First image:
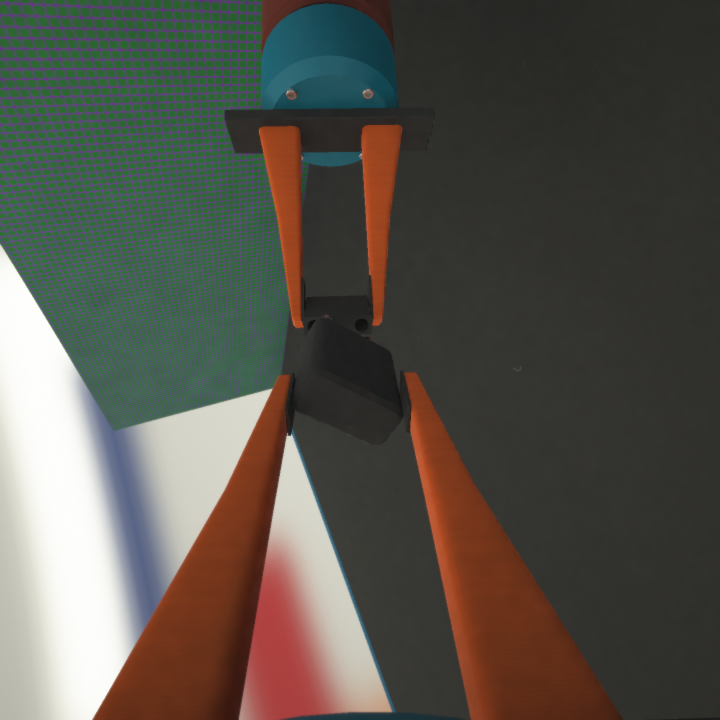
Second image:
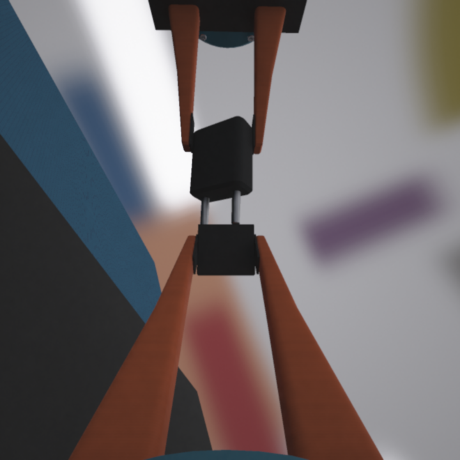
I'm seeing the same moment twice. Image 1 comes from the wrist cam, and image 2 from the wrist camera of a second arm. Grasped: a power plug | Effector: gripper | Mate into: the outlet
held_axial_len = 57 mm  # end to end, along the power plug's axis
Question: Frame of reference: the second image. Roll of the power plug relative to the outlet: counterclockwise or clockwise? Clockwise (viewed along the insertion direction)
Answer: clockwise
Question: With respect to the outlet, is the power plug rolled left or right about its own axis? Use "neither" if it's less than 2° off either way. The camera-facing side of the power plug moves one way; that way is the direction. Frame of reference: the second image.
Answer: left
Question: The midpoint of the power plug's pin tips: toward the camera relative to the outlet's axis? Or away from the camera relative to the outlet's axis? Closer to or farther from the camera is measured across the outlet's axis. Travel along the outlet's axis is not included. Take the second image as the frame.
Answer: away
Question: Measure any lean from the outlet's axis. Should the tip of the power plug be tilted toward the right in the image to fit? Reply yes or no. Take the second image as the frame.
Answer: yes
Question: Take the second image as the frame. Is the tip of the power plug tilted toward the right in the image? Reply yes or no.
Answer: no
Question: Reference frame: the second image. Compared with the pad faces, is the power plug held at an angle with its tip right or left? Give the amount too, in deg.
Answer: 0°
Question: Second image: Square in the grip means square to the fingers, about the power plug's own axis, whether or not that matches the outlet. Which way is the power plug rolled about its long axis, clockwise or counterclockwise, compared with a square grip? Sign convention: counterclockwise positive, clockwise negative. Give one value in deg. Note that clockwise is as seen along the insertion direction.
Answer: -31
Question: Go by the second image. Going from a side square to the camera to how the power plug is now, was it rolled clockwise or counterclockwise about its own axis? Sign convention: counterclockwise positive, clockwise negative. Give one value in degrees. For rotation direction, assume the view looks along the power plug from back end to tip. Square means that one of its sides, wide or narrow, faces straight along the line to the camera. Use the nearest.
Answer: -33
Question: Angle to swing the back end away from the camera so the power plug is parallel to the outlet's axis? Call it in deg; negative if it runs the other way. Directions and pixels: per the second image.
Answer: -1
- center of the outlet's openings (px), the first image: [338, 325]
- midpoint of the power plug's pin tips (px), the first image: [346, 330]
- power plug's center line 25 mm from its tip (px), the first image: [347, 360]
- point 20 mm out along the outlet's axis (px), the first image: [339, 347]
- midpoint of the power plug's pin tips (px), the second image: [219, 226]
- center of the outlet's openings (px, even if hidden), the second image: [226, 226]
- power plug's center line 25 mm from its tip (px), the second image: [220, 181]
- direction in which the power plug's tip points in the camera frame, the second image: [-0.03, 0.96, -0.29]
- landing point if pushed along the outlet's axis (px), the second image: [219, 227]
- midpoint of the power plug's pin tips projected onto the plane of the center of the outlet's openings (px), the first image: [346, 329]
